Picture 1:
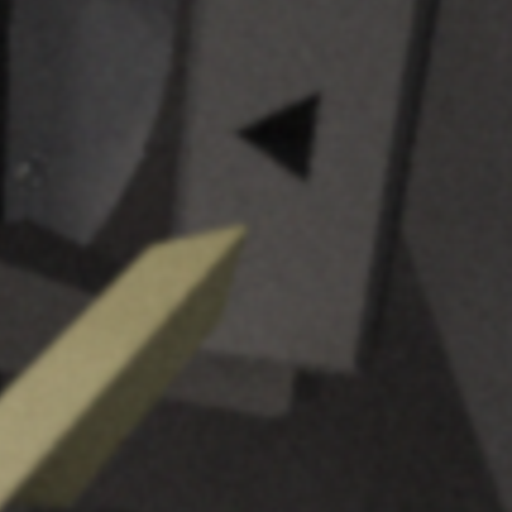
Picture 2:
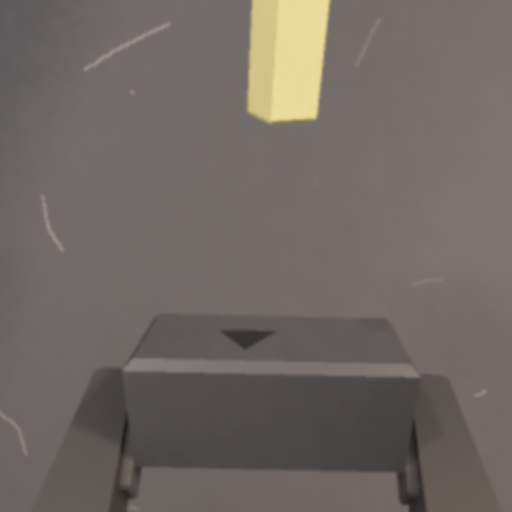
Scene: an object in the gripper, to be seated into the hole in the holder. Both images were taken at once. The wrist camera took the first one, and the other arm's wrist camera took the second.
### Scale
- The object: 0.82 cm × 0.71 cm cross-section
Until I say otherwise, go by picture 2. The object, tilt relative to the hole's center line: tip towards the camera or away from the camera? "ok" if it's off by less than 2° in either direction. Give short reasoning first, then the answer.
If it were straight, the object would be seen about 90° from end-on
It's seen about 84° from end-on
Its back end leans 90 - 84 = 6° towards the camera, so its tip points away from the camera
So: Away
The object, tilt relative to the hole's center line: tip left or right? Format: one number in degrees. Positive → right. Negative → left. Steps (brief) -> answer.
Tip at [278, 120]
10 mm back along its center line: [286, 9]
If it were straight, that would be at [280, 10]
The difference has a component of 5.2 px right
At about 9.54 px/mm, that's 5.2 / 9.54 = 0.5 mm
Its back end leans asin(0.5 / 10) = 3° that way, so its tip points left
So: -3
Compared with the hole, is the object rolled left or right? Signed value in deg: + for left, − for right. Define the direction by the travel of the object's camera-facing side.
10
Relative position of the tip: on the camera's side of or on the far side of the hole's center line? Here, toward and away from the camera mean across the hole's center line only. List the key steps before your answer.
Picture 2: tip at [278, 120], hole at [246, 336]
Picture 1: tip at [208, 262], hole at [287, 136]
Let g be the gap along the axis, d the offset away from picture 2's camera, and s the offset to the right in picture 2
s ≈ 3.7 mm
In picture 2 it looks 24.5 mm out along the axis: 0.94 g + 0.35 d - 0.01 s = 24.5
In picture 1 it looks 0.5 mm across the axis (right is positive): 0.87 d + 0.49 s = 0.5
Solving: g = 26.7 mm, d = -1.5 mm
So: Camera's side
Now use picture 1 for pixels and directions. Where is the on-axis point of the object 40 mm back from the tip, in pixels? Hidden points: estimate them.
[5, 488]
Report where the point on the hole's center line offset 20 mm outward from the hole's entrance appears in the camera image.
[247, 194]
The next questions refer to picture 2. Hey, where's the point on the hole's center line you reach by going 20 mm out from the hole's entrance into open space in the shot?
[246, 182]
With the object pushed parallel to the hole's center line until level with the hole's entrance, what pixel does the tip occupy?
[272, 340]
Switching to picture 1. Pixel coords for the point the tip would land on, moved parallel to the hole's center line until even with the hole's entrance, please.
[266, 176]
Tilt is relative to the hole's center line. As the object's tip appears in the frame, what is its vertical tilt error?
Tip tilted up
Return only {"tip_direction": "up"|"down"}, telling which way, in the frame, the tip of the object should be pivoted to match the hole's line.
{"tip_direction": "down"}
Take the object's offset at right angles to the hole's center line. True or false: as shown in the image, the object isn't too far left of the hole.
False
